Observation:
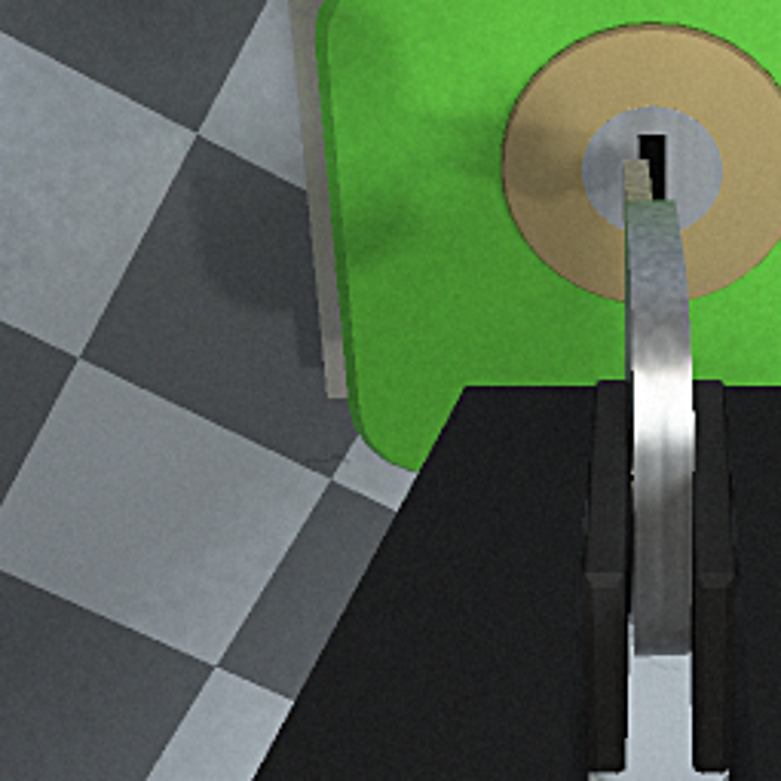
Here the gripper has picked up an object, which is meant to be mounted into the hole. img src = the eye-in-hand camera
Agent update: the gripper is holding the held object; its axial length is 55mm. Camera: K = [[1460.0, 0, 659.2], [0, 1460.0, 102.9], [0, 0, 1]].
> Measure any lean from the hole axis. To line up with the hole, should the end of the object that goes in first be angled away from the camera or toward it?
toward
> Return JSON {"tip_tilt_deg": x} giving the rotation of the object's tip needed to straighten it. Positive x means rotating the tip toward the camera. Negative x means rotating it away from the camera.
{"tip_tilt_deg": 4.3}
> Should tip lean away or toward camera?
toward
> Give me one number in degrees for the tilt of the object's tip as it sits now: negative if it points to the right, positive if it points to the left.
+2.1°
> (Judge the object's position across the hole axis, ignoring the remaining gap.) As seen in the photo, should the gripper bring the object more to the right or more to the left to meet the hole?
It should bring it more to the right.
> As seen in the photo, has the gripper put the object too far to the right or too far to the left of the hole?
It has put it too far to the left.
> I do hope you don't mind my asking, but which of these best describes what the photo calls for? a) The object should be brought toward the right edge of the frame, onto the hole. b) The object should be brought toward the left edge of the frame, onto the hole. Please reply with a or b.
a
